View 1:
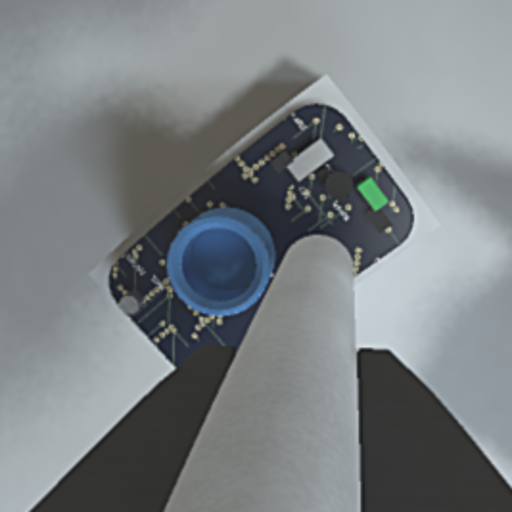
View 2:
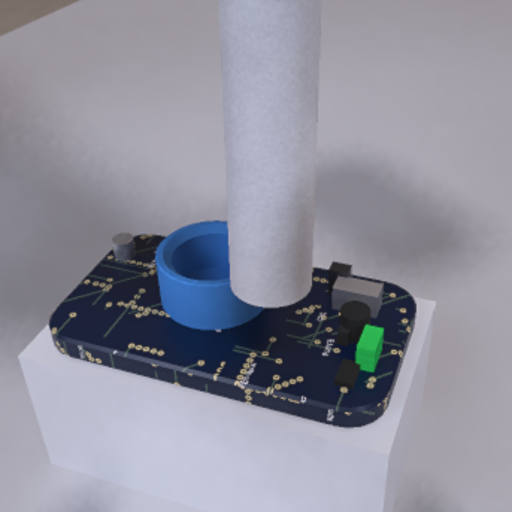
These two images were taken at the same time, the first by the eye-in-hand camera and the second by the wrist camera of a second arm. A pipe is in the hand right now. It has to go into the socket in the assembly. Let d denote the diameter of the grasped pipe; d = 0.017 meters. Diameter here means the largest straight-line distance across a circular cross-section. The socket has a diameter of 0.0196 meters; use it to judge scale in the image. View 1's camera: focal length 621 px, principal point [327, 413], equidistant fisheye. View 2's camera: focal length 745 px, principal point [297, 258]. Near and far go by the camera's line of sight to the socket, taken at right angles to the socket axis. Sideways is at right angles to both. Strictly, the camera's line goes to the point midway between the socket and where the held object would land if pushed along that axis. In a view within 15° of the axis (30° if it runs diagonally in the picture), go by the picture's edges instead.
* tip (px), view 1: [317, 270]
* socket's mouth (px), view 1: [217, 266]
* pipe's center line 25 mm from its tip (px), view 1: [311, 296]
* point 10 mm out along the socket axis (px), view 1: [209, 276]
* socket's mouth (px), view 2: [212, 250]
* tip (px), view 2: [271, 282]
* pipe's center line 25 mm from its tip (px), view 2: [270, 176]
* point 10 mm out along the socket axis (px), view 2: [209, 215]
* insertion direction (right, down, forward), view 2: [0.00, 0.81, 0.59]
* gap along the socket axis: 7 mm
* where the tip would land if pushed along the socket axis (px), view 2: [271, 307]
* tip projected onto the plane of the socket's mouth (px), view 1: [318, 263]
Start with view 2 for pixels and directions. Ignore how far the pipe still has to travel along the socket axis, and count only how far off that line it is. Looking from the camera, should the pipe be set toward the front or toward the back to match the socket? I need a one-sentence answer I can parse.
It should be set toward the back.
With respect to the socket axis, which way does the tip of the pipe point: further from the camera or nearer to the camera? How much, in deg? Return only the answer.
1° nearer
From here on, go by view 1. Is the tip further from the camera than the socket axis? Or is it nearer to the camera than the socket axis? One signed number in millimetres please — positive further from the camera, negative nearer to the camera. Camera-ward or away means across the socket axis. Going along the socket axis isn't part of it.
-12
